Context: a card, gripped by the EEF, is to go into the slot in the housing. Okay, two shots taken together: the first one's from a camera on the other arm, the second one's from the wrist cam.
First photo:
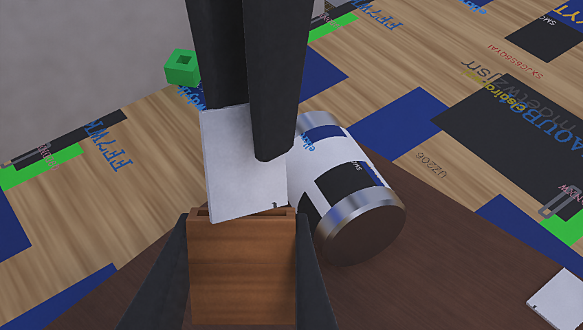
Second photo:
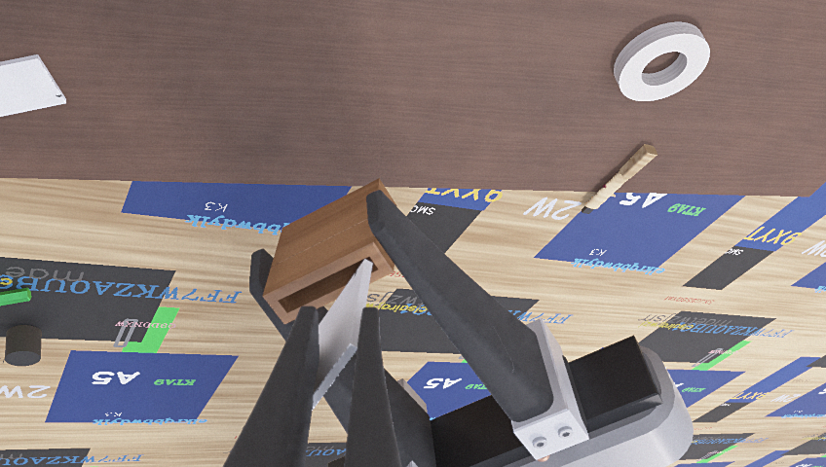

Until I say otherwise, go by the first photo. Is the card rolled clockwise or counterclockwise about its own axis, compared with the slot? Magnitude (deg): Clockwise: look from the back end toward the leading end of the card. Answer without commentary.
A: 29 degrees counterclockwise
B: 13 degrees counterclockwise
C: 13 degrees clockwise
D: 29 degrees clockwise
A
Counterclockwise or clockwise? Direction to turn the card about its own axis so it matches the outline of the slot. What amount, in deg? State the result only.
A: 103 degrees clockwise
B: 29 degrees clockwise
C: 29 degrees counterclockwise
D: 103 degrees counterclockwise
B
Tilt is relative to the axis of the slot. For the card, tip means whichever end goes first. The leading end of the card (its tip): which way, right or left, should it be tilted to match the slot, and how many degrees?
Left, 3°
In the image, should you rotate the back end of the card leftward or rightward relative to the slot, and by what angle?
Rightward, 3°
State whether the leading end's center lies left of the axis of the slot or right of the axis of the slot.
Right
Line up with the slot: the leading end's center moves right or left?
Left
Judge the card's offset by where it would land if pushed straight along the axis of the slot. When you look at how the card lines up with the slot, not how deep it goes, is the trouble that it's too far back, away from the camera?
No
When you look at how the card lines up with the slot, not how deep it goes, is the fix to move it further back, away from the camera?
Yes
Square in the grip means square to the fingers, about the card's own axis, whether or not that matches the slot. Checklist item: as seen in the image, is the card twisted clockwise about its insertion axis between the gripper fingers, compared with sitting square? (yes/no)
Yes
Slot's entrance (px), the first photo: (241, 213)
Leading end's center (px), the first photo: (250, 213)
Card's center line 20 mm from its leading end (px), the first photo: (244, 147)
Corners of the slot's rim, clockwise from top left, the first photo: (198, 210), (286, 210), (286, 216), (196, 216)
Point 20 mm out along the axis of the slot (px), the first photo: (240, 148)
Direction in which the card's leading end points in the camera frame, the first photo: [0.05, 0.95, 0.32]
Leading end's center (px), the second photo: (344, 295)
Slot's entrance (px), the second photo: (327, 285)
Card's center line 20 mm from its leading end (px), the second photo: (333, 347)
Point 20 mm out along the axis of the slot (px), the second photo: (319, 334)
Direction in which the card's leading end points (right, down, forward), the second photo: [0.05, -0.52, 0.86]
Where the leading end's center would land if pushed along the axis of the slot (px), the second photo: (344, 291)
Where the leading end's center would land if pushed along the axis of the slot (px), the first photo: (250, 218)
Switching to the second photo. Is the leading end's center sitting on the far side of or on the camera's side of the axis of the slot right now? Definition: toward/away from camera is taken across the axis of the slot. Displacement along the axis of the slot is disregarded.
Far side
